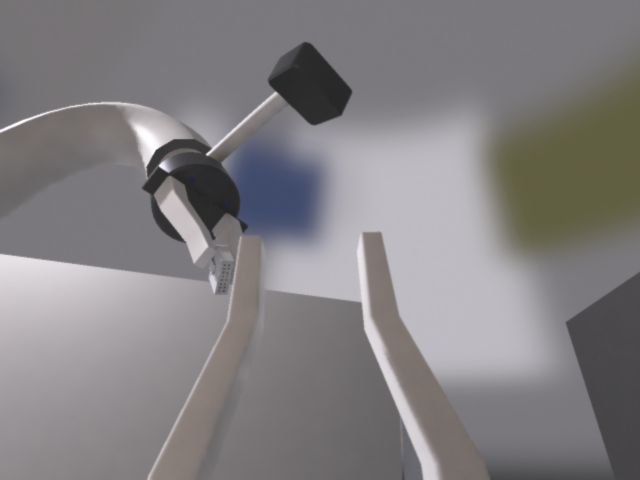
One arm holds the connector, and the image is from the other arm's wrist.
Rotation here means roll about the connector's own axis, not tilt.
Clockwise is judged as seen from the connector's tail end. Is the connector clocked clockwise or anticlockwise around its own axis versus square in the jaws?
clockwise
